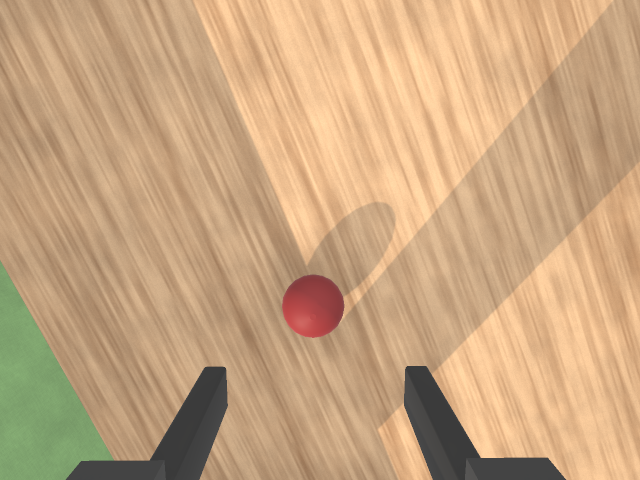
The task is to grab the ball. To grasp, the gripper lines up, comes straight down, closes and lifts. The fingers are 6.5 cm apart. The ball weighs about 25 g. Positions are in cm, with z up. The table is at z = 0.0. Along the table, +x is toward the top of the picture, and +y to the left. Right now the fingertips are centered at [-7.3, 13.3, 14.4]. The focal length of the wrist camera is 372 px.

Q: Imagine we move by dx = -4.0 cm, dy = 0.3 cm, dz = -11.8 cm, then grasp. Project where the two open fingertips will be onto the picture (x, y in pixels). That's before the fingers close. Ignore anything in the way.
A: [265, 346] and [358, 345]

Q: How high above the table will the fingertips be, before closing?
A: 2.5 cm

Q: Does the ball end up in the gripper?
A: No.

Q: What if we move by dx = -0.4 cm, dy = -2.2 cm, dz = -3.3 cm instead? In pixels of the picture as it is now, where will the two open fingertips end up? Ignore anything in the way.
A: [292, 356] and [434, 355]

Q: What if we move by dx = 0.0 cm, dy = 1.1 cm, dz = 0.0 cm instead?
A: [197, 387] and [374, 386]

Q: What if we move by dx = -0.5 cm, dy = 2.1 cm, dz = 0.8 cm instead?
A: [162, 413] and [349, 412]
